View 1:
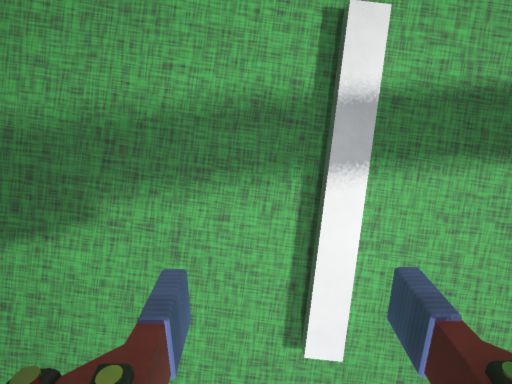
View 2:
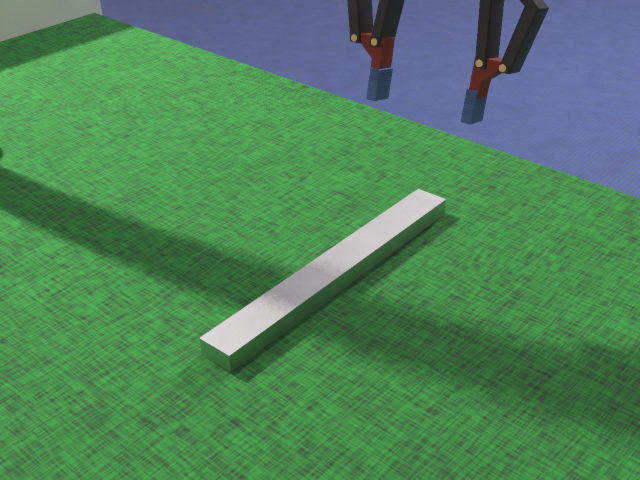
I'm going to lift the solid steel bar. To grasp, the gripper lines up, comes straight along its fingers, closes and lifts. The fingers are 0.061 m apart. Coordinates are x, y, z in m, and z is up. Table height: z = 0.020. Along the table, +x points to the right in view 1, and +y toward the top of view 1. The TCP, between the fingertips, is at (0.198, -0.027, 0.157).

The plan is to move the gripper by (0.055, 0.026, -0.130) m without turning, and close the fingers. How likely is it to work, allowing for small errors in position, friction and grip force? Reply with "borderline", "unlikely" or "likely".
likely

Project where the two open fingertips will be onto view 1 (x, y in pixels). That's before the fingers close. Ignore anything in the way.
(304, 187) and (390, 186)

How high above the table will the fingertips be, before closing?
0.007 m
